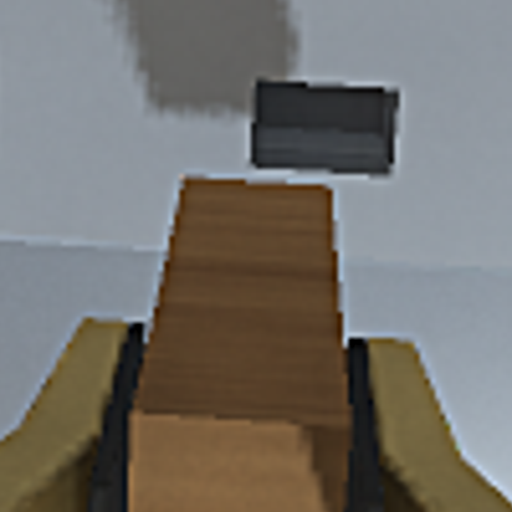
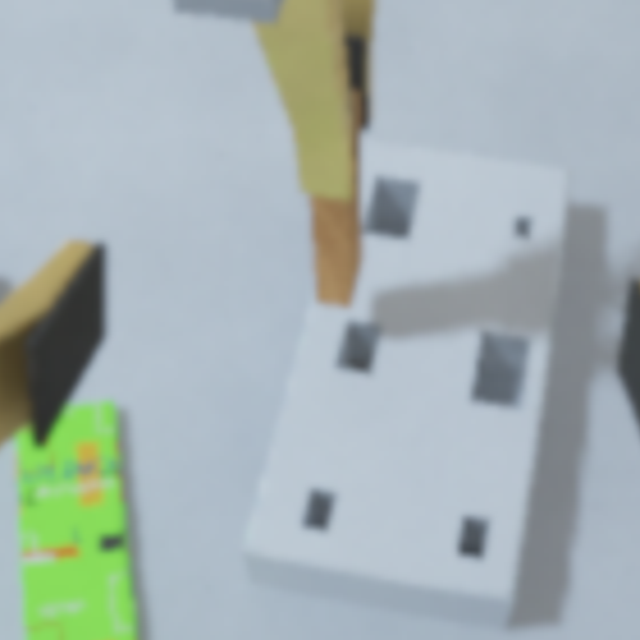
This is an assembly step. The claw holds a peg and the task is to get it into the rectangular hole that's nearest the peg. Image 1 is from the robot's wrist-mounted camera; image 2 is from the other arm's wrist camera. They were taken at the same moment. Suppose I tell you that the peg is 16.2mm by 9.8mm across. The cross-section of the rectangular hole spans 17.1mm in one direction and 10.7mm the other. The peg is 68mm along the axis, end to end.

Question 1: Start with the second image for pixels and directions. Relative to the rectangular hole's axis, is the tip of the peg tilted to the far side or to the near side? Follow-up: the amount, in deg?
0°

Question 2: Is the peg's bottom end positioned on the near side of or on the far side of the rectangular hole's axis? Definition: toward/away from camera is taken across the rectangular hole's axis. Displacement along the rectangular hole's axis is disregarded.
Far side

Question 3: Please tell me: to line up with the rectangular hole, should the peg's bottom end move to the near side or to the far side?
Near side
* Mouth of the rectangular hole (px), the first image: [323, 128]
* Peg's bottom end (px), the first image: [254, 224]
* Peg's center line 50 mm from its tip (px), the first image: [243, 392]
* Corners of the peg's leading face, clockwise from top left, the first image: [183, 176], [331, 185], [324, 271], [178, 261]
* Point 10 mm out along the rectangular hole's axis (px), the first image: [325, 149]
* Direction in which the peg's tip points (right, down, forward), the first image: [0.06, -0.30, 0.95]
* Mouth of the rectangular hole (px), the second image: [358, 346]
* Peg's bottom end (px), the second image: [339, 282]
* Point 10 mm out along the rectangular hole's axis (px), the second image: [358, 327]
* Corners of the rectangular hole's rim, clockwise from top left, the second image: [346, 319], [382, 325], [371, 374], [334, 368]
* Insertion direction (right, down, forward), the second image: [0.04, 0.63, 0.77]
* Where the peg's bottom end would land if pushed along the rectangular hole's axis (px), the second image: [341, 321]
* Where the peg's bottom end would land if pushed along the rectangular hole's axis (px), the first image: [257, 178]

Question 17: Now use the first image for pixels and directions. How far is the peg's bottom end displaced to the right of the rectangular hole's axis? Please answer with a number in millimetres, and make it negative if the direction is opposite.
-7.8

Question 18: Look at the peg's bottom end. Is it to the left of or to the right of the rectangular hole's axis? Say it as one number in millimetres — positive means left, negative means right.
+7.8
